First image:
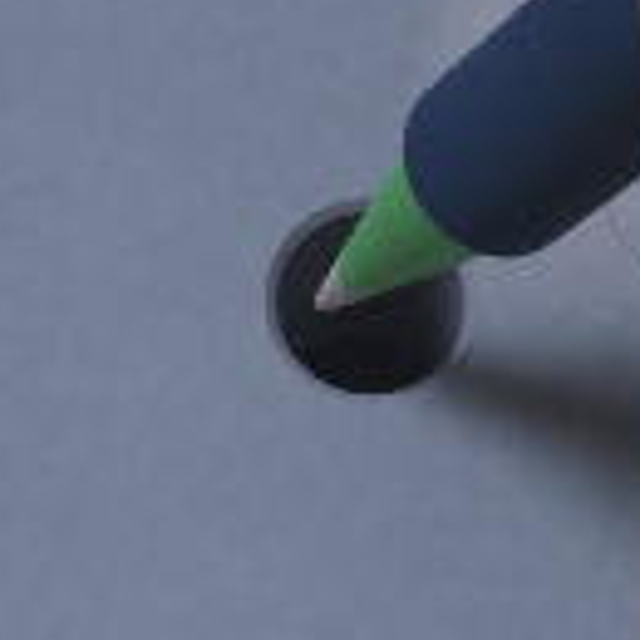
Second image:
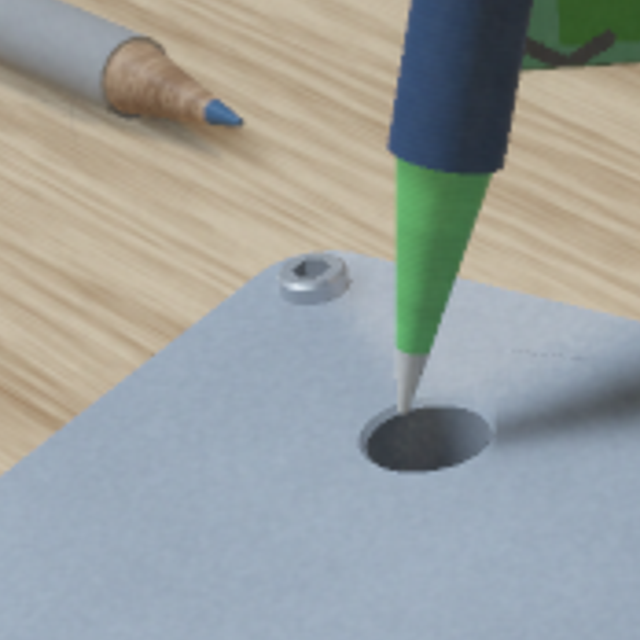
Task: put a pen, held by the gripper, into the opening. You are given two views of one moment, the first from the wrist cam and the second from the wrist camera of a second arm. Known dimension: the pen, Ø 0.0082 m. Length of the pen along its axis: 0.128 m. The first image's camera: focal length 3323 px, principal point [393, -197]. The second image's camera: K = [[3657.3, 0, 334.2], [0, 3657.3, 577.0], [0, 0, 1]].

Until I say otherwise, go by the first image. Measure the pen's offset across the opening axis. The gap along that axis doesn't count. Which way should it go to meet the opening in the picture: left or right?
Right

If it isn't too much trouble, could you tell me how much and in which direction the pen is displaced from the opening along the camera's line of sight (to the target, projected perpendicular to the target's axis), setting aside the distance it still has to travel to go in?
1.5 mm toward the camera

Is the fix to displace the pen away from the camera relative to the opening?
Yes

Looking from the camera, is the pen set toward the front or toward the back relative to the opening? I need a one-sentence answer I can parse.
It is set toward the front.

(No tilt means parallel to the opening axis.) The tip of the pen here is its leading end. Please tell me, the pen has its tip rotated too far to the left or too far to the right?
Too far to the left.

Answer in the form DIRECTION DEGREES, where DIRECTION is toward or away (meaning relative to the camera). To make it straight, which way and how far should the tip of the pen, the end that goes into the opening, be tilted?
away 4

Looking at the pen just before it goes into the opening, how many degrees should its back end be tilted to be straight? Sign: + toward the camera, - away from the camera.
+4°
